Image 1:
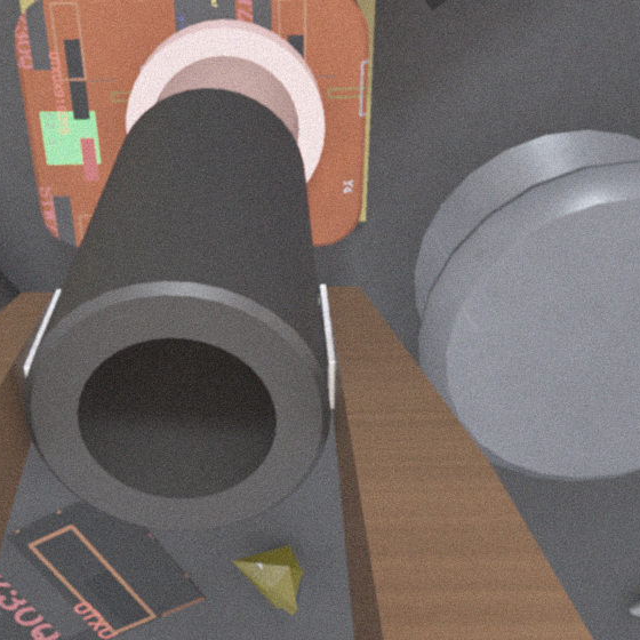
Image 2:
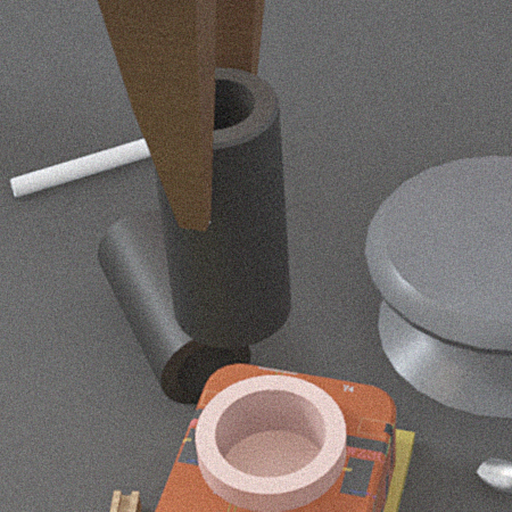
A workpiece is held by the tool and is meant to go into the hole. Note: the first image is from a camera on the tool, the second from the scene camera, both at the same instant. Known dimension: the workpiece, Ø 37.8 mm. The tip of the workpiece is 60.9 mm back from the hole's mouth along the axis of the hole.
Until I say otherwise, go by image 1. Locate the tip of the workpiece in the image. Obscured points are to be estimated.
[211, 182]
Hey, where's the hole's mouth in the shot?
[225, 131]
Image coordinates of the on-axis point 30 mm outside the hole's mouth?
[220, 171]
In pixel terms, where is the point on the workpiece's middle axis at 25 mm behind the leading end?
[203, 235]
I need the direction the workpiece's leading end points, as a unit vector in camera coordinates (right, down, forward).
[0.00, -0.52, 0.85]
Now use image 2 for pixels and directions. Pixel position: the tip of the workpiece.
[232, 304]
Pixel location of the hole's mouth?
[270, 432]
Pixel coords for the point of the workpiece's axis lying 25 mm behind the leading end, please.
[226, 247]
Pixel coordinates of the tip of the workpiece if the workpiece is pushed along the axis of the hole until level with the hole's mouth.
[245, 427]
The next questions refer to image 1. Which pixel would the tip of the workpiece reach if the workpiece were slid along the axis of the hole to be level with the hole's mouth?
[223, 96]
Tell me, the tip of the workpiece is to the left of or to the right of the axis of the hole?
Left
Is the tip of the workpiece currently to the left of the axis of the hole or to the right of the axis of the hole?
Left
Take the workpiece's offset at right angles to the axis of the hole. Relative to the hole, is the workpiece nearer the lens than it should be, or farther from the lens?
Nearer
